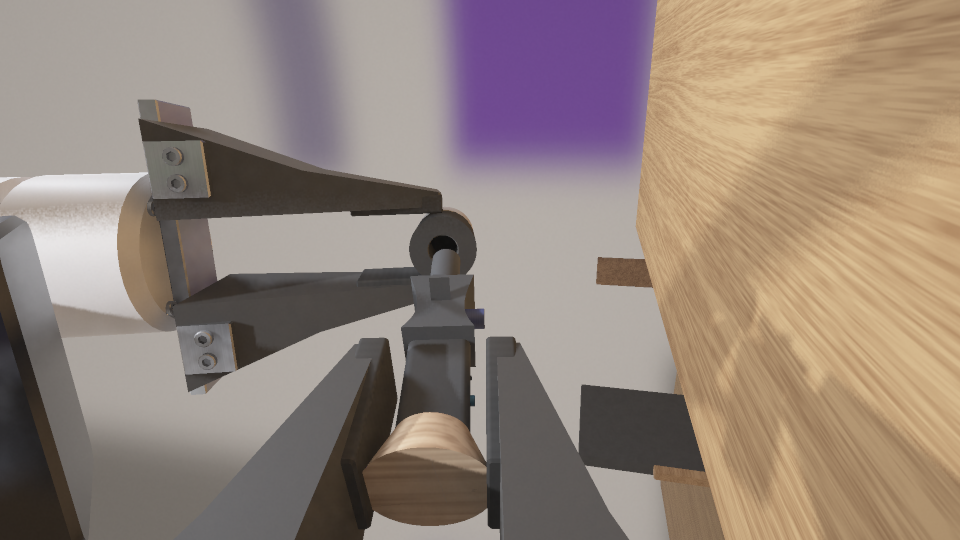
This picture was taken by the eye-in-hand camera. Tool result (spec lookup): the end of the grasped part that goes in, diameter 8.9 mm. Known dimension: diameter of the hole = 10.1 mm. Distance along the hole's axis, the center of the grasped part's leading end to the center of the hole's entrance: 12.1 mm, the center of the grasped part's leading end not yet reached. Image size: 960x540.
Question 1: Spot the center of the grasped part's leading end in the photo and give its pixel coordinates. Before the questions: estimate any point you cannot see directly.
[446, 260]

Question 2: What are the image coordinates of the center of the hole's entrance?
[443, 249]

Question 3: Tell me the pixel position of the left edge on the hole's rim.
[428, 250]

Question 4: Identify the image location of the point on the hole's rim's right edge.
[457, 249]

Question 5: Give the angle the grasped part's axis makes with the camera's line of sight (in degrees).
33

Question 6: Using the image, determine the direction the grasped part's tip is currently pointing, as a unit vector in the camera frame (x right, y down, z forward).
[-0.02, -0.56, 0.83]

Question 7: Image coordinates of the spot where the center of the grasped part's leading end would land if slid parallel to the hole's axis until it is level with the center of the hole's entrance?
[447, 253]

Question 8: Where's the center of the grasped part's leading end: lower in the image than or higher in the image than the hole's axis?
lower

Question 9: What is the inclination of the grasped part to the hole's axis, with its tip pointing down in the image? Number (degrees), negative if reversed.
-21

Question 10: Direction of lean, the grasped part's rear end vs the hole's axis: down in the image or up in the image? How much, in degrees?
21° down

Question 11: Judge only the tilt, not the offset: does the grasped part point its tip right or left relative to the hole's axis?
right

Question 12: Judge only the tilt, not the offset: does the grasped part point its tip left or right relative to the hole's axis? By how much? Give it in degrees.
2° right

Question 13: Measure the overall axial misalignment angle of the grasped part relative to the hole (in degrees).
21
